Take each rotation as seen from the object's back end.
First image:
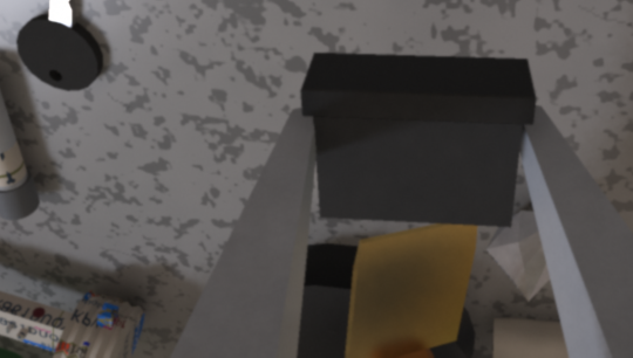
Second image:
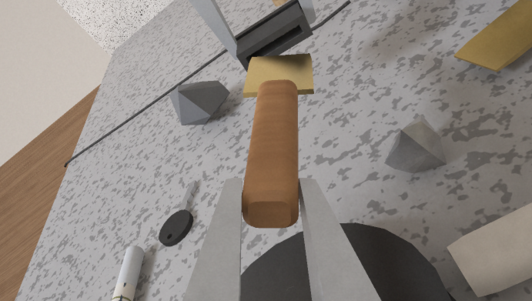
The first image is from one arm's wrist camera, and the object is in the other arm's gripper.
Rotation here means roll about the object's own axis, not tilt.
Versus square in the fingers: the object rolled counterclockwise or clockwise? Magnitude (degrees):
5.7 deg counterclockwise
